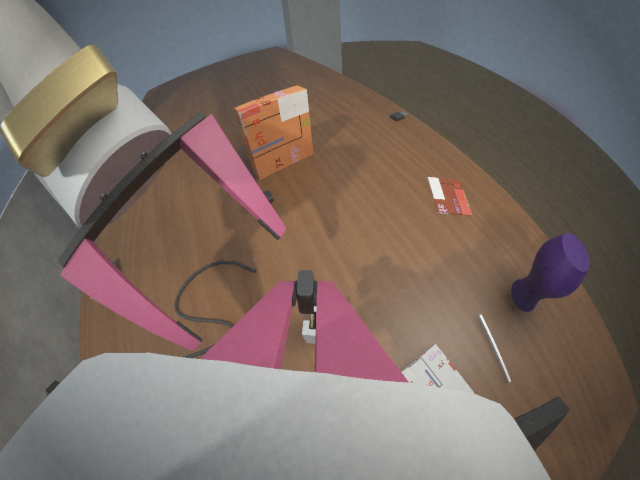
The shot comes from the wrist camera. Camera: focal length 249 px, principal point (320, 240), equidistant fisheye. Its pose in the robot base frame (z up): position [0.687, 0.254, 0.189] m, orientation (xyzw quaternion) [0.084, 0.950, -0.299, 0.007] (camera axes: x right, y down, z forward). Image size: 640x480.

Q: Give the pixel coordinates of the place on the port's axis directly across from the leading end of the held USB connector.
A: (309, 308)

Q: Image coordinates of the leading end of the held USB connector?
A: (307, 310)

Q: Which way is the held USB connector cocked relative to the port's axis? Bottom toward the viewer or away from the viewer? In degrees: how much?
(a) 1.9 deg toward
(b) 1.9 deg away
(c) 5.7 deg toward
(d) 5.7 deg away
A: c

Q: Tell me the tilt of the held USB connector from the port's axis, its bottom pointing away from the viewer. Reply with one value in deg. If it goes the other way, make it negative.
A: -5.7

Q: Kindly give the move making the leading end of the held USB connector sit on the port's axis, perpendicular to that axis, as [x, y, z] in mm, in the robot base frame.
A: [-1.4, -1.3, 0.0]

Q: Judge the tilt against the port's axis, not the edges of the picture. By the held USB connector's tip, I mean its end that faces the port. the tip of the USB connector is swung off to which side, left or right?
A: left

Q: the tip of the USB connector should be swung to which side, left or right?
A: right

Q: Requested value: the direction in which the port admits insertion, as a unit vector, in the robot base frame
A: [0.00, 0.00, -1.00]

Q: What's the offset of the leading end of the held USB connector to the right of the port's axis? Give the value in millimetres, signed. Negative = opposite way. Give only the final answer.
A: -1.6

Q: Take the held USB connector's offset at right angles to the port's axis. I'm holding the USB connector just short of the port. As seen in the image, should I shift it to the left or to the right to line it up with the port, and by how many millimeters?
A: To the right, 1.6 mm

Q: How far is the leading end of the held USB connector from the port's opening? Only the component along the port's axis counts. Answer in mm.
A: 24.6 mm

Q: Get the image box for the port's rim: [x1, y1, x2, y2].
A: [308, 311, 317, 329]

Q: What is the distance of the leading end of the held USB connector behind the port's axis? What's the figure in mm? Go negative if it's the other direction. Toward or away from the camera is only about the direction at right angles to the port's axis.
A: -1.1

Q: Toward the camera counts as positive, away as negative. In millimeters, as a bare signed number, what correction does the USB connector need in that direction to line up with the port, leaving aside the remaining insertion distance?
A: -1.1

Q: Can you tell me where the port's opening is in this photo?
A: (313, 320)

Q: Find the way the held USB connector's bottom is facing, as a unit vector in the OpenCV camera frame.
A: [-0.01, 0.67, 0.74]

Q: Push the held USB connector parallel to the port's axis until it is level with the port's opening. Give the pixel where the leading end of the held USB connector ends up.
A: (311, 322)

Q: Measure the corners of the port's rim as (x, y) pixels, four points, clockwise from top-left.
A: (310, 311), (317, 311), (316, 329), (308, 329)
